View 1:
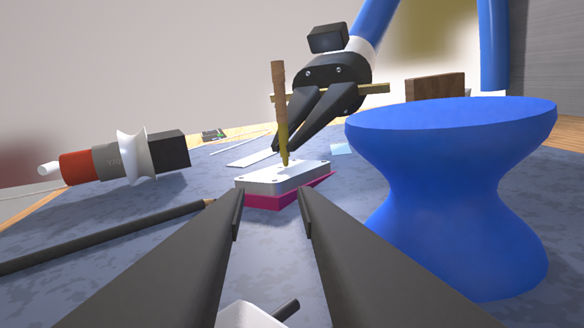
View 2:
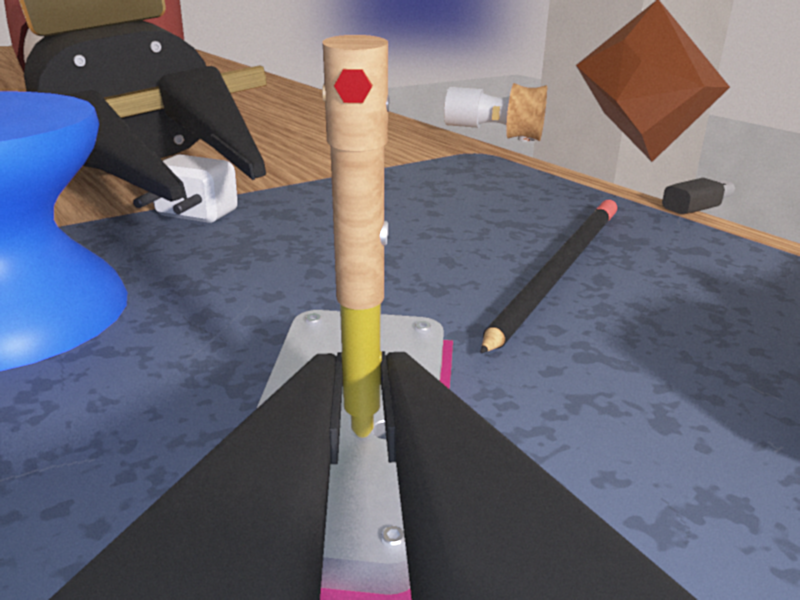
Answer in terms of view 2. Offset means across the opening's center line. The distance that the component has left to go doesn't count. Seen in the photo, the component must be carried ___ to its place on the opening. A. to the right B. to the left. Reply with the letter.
A
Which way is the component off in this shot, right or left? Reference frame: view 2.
It's off to the left.
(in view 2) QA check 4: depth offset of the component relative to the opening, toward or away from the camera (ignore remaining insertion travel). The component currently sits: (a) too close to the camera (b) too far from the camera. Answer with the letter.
a
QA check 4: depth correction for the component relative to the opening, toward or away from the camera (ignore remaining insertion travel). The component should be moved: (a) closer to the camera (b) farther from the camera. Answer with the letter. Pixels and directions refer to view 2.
b
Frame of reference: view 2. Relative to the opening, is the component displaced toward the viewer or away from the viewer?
Toward the viewer
